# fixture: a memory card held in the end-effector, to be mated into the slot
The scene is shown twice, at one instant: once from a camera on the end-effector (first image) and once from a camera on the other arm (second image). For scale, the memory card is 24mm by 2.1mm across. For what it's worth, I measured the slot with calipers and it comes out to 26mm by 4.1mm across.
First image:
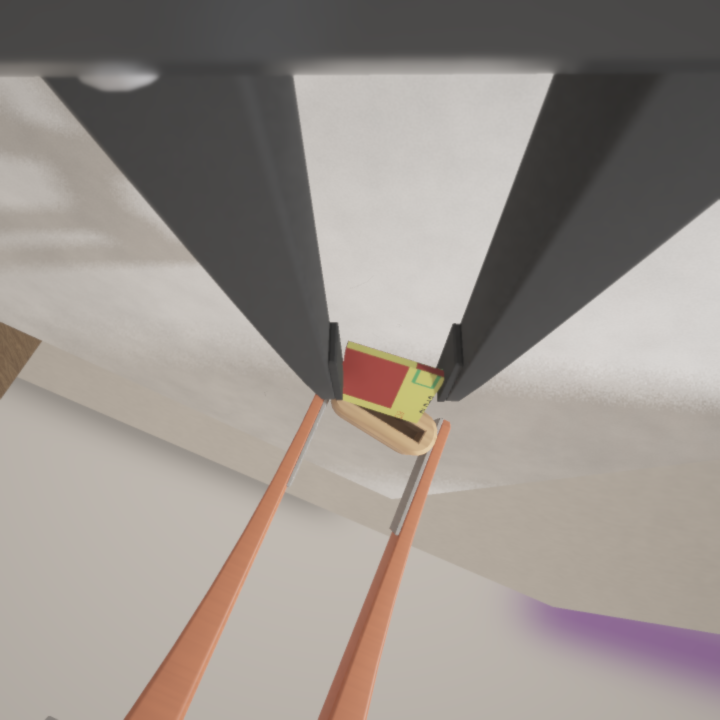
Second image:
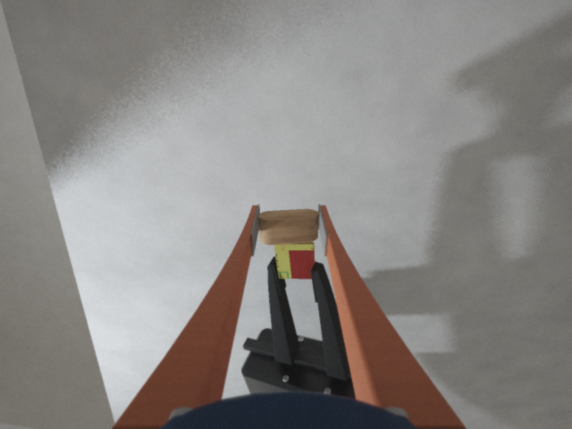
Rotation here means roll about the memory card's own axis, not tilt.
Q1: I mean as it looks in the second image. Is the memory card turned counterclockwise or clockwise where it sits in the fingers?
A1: Counterclockwise
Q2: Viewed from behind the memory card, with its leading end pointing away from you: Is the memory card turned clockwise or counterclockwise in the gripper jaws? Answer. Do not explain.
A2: Clockwise
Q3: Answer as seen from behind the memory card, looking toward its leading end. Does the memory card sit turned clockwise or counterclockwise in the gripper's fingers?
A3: Clockwise
